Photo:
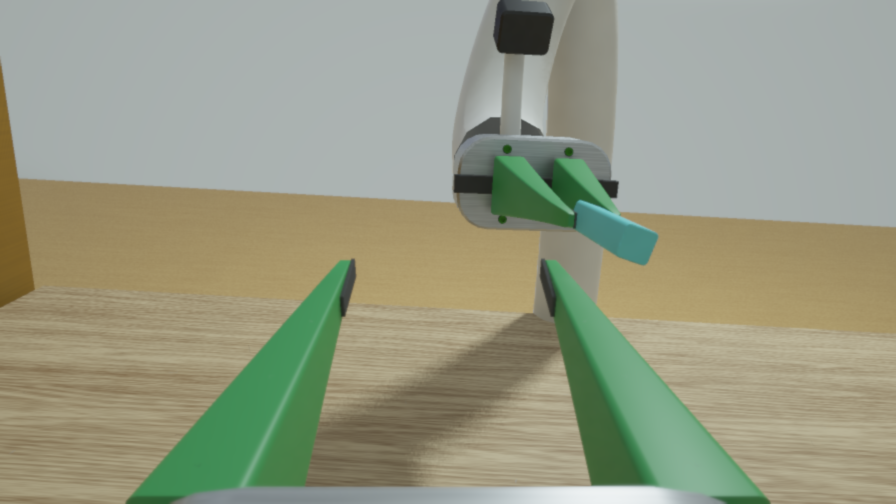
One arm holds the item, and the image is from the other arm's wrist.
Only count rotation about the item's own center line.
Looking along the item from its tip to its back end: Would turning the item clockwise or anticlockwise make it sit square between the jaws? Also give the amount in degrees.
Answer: Anticlockwise, 17°
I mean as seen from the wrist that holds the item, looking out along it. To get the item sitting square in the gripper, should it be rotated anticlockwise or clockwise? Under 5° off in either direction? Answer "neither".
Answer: Clockwise
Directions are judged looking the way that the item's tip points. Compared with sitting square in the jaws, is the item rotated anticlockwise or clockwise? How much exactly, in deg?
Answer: Anticlockwise, 17°
